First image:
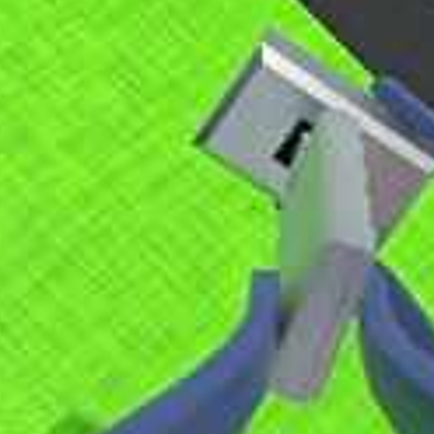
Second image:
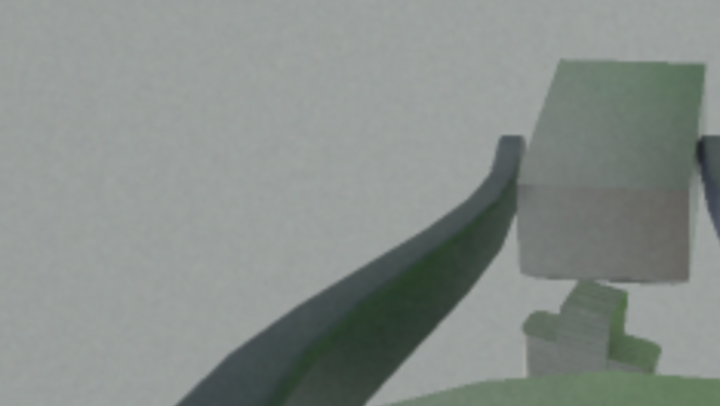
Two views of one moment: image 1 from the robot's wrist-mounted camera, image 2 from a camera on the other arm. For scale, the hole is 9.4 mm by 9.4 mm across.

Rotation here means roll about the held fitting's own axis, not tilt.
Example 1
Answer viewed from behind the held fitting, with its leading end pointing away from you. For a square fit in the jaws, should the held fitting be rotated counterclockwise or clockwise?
counterclockwise

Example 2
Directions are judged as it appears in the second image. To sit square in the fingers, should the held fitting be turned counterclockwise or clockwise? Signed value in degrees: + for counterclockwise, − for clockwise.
-21.6

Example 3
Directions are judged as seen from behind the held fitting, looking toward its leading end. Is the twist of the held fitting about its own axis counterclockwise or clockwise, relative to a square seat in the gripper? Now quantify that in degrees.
21.6 degrees clockwise
